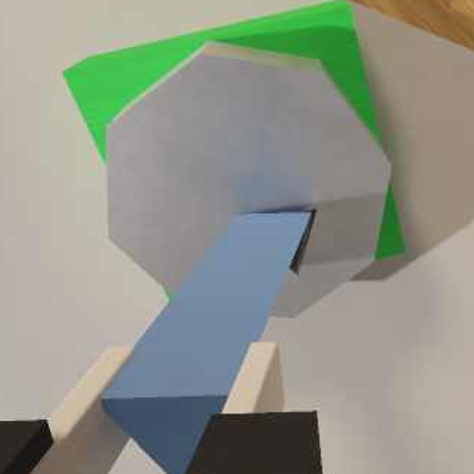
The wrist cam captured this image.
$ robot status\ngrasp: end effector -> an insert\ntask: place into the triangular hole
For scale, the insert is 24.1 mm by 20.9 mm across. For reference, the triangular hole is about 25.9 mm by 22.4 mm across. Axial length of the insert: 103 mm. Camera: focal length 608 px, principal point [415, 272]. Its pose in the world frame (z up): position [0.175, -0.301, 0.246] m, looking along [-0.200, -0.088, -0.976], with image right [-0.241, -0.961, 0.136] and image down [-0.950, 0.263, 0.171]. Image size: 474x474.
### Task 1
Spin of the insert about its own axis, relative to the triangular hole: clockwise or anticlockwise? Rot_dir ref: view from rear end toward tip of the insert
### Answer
clockwise
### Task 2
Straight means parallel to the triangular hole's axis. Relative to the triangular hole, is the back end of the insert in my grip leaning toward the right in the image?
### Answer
No
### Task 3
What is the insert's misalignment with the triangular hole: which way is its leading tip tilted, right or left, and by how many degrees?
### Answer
Right, 10 degrees
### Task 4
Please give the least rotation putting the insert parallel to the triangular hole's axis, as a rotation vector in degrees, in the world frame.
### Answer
[8, -7, 3]
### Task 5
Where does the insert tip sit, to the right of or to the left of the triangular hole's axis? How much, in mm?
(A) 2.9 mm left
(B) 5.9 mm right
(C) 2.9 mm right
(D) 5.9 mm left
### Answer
A
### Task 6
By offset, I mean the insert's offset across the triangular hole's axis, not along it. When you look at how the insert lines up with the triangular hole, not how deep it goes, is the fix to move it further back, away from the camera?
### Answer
Yes
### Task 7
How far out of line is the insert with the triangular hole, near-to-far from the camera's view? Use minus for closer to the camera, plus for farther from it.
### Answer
-3.0 mm
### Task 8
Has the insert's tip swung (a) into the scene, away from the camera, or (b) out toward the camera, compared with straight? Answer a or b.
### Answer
a
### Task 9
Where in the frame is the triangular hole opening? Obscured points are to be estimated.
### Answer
[285, 238]
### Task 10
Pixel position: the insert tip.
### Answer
[276, 233]
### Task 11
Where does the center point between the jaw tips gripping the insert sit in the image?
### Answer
[198, 376]
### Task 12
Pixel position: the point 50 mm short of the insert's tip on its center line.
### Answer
[242, 298]
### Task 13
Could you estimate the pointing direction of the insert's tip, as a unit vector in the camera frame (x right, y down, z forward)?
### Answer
[-0.04, -0.39, 0.92]
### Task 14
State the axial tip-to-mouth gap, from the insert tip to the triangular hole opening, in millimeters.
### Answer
2.8 mm
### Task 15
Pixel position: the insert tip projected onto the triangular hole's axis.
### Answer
[285, 241]
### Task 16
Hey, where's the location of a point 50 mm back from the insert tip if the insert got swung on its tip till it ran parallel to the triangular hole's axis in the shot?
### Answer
[277, 312]
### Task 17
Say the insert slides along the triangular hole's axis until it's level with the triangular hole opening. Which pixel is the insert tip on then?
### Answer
[276, 230]
